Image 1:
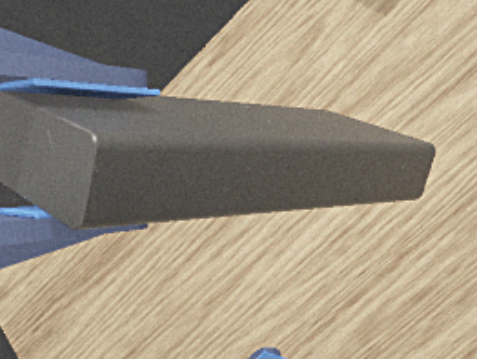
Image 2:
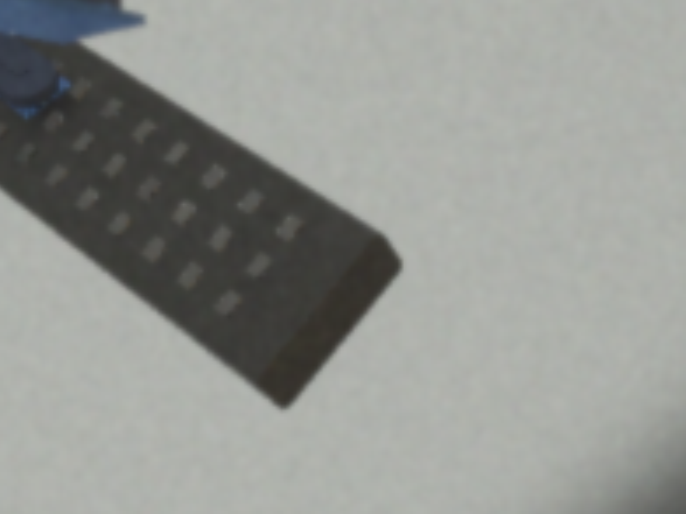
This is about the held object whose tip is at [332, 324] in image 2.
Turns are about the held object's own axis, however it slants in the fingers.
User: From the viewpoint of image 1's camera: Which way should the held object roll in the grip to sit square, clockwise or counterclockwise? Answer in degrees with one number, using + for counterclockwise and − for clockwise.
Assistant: 18
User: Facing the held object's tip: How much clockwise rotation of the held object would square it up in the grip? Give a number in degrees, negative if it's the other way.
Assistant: 18
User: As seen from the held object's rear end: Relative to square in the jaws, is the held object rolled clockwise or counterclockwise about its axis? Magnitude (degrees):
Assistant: 18° clockwise
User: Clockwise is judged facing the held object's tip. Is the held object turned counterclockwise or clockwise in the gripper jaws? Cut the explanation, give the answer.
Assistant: Counterclockwise
